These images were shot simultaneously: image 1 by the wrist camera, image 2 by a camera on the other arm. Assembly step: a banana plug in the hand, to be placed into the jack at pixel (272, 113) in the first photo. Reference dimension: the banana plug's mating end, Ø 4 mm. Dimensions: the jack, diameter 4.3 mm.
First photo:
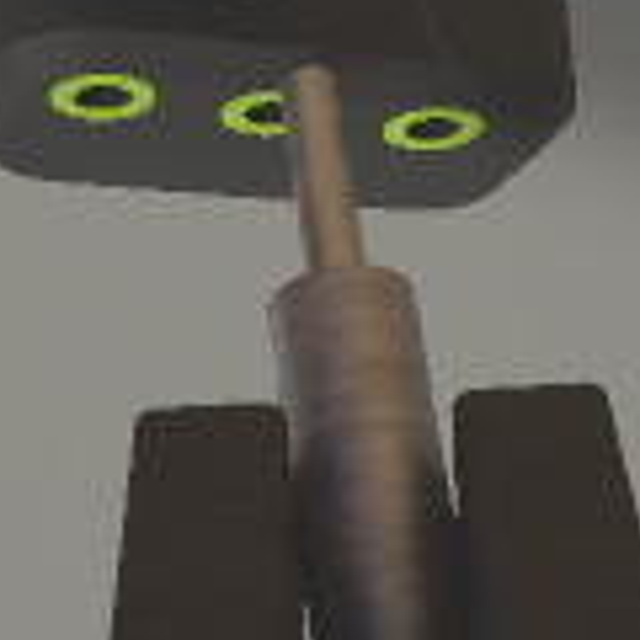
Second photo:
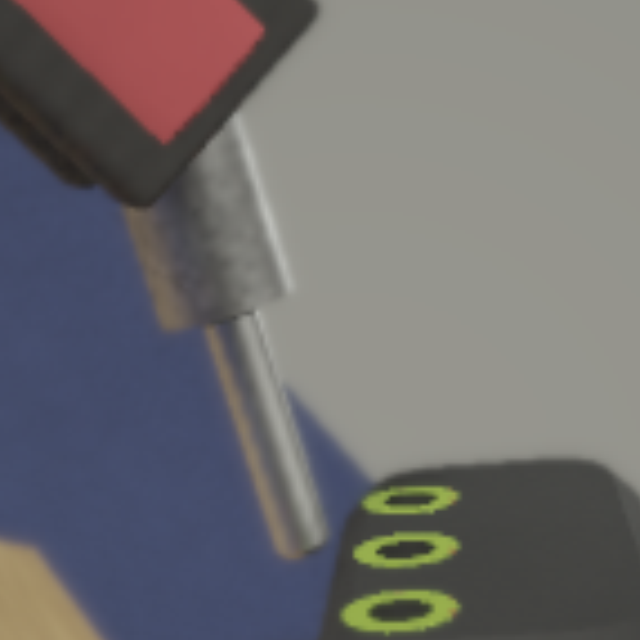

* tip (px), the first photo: (306, 77)
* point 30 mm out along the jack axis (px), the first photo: (292, 521)
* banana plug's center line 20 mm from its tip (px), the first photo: (345, 329)
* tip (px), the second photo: (306, 551)
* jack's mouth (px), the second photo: (406, 549)
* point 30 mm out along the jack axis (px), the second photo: (368, 115)
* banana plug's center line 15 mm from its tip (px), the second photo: (241, 350)
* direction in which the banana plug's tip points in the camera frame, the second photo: [0.29, 0.92, 0.25]
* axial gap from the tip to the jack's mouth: 0 mm
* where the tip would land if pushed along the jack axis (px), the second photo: (306, 556)
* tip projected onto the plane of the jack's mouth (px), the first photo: (306, 71)
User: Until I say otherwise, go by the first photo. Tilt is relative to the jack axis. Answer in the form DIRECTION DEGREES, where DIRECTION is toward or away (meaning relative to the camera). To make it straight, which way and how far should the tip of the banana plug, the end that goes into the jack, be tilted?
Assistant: toward 11
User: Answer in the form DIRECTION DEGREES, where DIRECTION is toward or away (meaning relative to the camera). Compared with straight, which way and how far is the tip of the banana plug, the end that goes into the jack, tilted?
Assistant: away 11
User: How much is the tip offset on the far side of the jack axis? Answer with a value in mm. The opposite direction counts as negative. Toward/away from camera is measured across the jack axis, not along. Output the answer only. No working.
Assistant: -7
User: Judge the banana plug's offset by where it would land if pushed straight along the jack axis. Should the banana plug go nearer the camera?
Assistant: No
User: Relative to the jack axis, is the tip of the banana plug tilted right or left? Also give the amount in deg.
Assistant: 4 deg left
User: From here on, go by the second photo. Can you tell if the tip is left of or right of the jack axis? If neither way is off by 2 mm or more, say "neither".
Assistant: left
